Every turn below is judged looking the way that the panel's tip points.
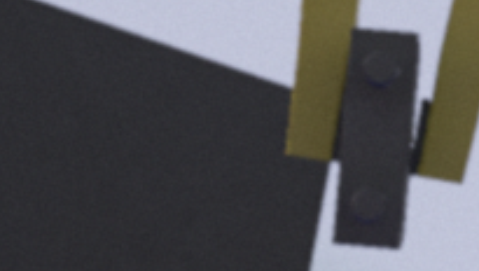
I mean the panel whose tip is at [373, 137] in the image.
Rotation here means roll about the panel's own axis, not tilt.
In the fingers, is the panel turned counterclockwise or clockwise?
Clockwise
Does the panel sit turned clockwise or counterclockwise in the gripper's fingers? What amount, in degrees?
4.9° clockwise
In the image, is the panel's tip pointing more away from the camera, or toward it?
Toward
